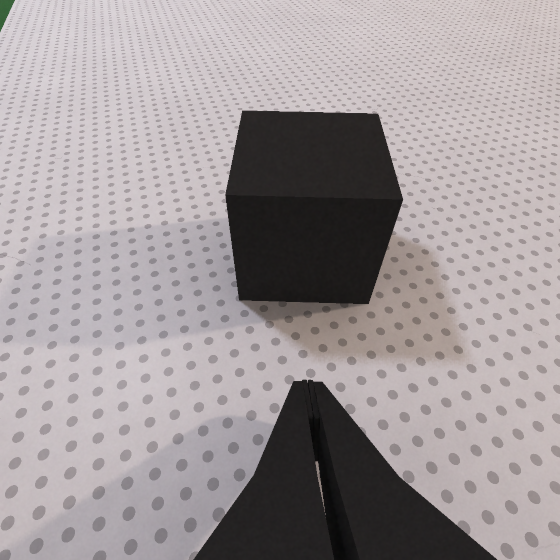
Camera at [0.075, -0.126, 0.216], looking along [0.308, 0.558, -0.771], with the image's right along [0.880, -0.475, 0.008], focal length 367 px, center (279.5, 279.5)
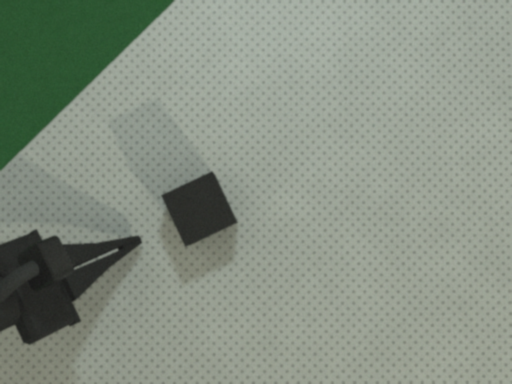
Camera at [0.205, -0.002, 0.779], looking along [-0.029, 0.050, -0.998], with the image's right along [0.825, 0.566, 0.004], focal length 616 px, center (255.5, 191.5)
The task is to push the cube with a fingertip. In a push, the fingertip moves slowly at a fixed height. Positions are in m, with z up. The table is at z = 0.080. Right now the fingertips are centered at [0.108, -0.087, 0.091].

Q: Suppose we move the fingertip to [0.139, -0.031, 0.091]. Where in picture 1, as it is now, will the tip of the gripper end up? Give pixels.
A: [303, 262]

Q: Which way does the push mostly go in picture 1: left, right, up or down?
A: up

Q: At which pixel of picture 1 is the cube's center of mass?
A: [306, 209]

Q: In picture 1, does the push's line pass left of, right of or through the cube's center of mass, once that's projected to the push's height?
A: Through it

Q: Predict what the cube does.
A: It slides along with almost no turn.

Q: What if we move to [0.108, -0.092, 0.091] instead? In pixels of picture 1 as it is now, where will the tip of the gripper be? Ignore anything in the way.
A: [314, 410]

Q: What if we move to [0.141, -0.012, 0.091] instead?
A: [286, 235]

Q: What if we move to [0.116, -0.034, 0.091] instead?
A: [259, 285]
